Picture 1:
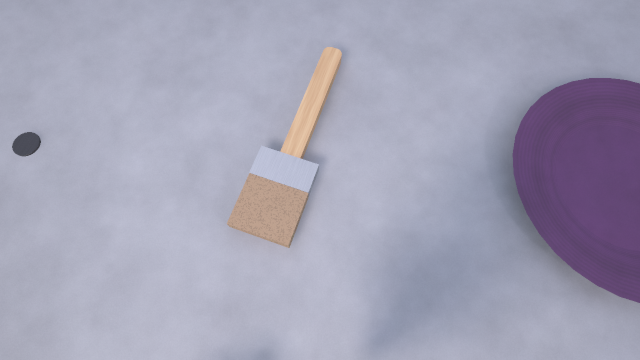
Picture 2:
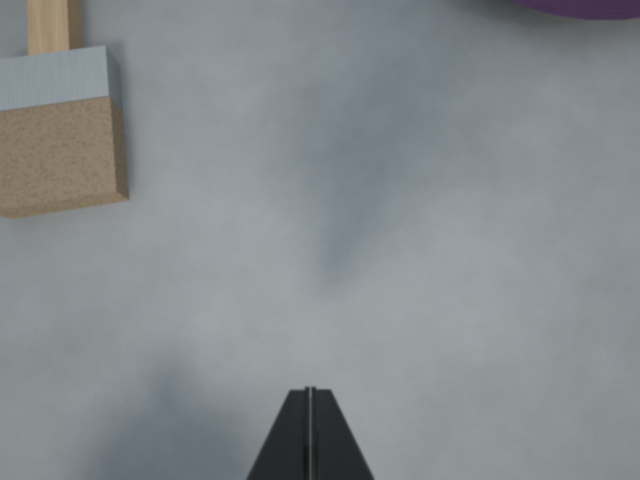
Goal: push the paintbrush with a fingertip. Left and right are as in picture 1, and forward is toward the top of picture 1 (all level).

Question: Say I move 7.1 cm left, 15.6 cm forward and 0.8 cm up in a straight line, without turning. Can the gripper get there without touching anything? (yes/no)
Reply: yes
